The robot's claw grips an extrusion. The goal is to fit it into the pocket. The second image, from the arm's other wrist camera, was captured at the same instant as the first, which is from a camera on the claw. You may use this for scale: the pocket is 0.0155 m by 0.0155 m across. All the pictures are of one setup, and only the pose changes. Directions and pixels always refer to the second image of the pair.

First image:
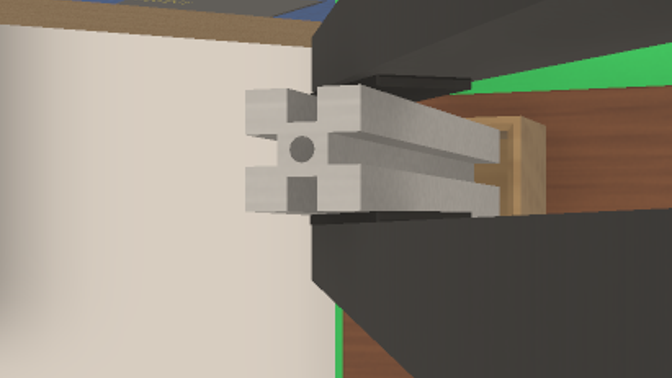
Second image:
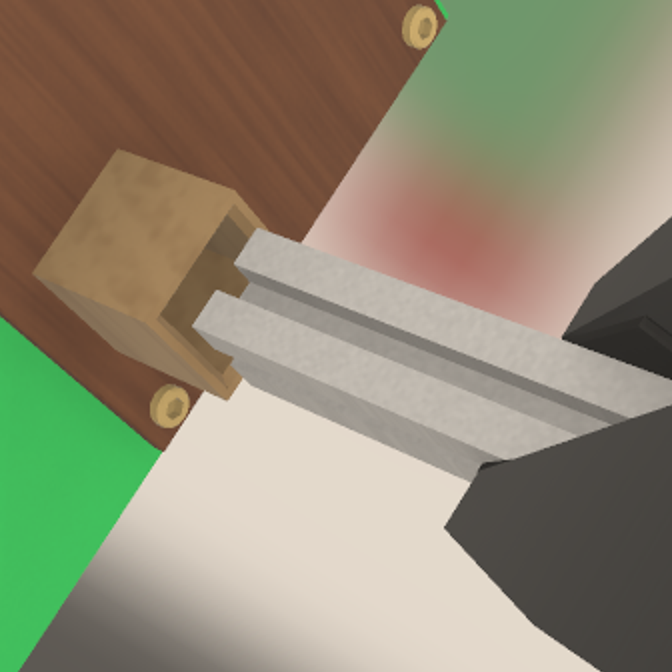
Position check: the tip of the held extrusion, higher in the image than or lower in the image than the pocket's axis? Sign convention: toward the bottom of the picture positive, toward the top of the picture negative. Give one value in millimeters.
0.0
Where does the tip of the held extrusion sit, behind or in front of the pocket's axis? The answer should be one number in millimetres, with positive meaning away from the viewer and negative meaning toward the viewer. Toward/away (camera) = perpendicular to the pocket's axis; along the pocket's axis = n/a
0.0
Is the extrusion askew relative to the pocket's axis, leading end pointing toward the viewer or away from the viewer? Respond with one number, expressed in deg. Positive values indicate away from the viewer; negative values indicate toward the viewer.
0
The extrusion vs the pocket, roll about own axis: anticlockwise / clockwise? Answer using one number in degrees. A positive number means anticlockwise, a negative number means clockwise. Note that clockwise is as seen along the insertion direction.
0
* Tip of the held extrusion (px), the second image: (254, 308)
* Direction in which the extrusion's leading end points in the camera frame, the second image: [-0.76, -0.36, 0.55]
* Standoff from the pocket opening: 4.3 mm

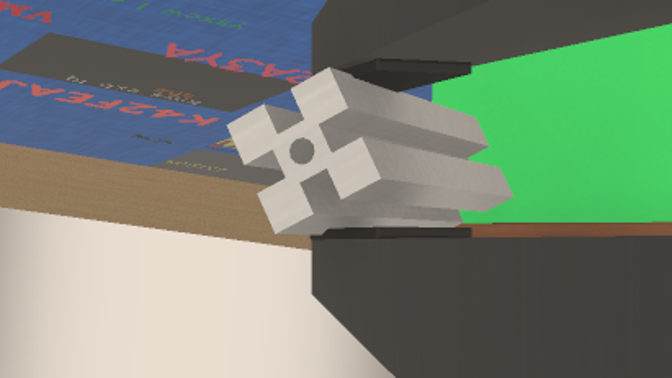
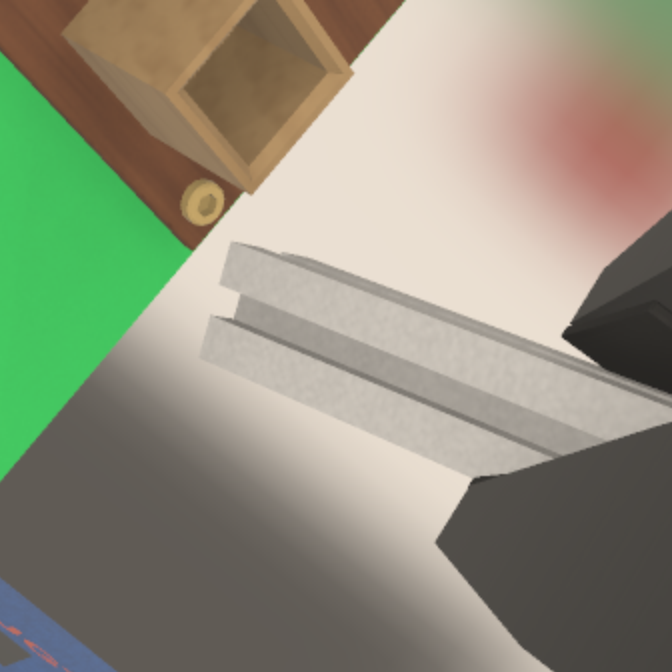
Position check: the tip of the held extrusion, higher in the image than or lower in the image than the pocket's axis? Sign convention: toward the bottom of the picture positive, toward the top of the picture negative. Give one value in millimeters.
+24.0
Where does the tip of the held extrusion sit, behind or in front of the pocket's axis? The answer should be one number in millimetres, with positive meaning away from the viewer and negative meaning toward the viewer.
+14.0
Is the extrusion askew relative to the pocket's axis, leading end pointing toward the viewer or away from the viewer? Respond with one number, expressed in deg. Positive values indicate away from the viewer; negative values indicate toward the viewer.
-3
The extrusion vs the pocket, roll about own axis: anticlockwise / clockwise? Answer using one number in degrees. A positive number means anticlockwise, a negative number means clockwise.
+26
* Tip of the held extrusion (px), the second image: (255, 306)
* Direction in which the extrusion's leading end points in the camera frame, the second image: [-0.76, -0.36, 0.55]
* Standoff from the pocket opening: 3.7 mm

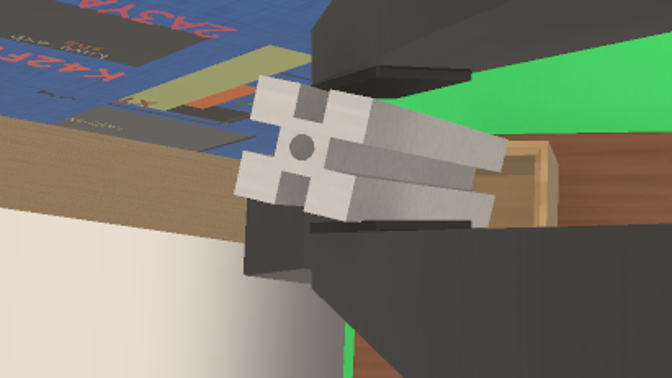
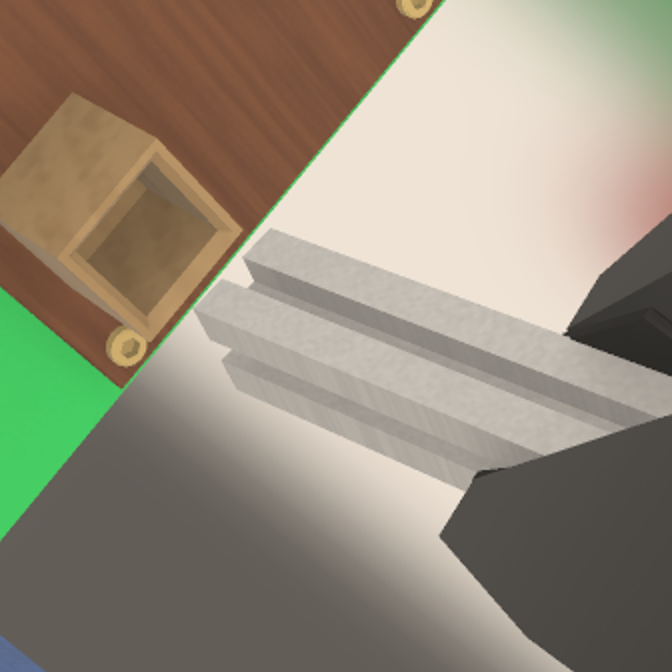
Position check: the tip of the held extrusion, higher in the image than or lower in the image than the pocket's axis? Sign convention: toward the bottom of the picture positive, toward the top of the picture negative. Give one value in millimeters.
+0.4
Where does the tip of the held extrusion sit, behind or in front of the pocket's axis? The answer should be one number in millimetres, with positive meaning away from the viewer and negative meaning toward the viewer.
+3.2
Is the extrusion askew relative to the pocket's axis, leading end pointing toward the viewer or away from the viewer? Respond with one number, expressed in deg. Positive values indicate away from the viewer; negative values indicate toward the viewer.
-7
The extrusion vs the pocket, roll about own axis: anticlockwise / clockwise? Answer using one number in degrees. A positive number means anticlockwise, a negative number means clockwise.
-13
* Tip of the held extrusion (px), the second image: (253, 309)
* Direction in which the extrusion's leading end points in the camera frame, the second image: [-0.76, -0.36, 0.55]
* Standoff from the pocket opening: 20.5 mm

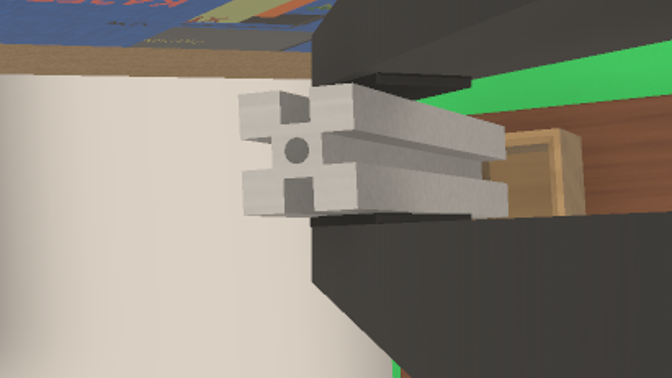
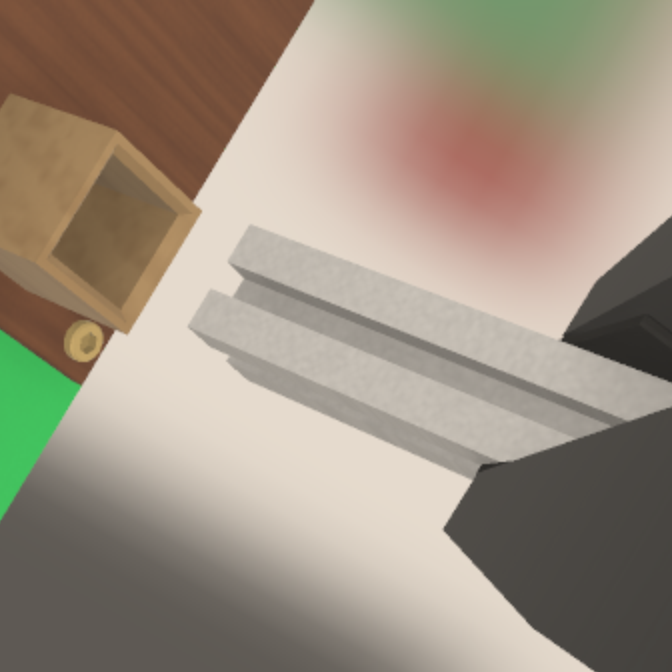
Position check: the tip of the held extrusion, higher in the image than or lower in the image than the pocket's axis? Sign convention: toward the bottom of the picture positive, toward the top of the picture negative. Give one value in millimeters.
+2.1
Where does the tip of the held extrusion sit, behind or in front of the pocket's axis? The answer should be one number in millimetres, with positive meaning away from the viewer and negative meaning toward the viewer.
+1.7
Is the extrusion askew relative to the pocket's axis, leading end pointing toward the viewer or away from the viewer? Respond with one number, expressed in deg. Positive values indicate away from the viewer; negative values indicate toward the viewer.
-2
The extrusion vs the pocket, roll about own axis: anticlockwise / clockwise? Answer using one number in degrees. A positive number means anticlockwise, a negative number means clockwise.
-1
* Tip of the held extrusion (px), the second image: (248, 304)
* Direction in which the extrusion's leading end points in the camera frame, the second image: [-0.77, -0.37, 0.53]
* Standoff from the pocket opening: 23.7 mm

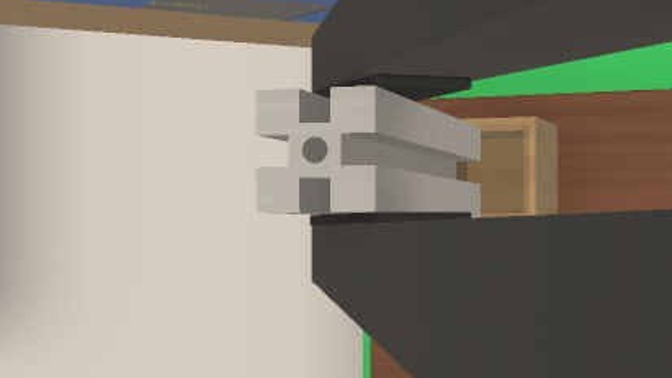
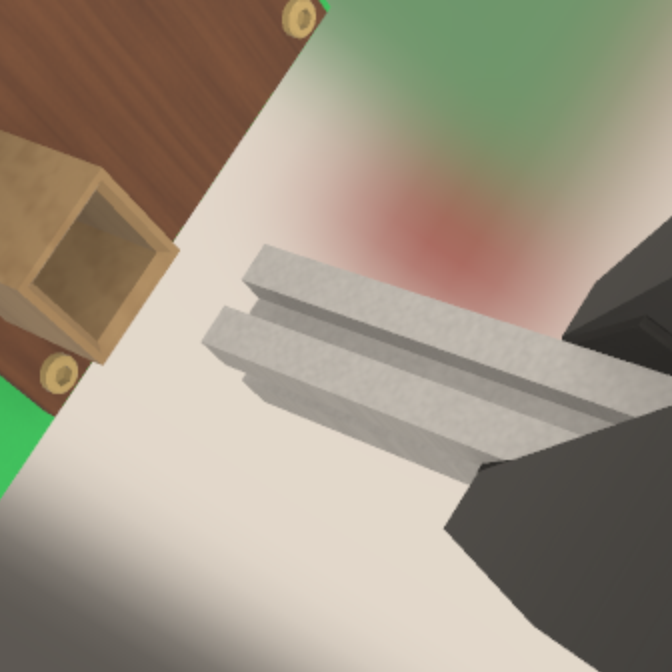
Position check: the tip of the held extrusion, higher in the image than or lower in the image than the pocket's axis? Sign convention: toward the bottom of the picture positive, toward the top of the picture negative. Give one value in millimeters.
-1.5
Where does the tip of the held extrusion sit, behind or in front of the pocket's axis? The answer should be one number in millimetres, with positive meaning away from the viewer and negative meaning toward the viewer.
+0.9
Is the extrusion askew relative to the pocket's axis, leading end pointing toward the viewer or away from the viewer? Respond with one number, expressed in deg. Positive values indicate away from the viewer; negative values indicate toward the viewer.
+4
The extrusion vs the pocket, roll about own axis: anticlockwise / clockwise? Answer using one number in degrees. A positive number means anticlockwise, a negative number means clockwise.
0
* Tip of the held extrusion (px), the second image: (264, 324)
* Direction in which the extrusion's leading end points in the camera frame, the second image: [-0.73, -0.32, 0.60]
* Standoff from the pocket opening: 30.3 mm
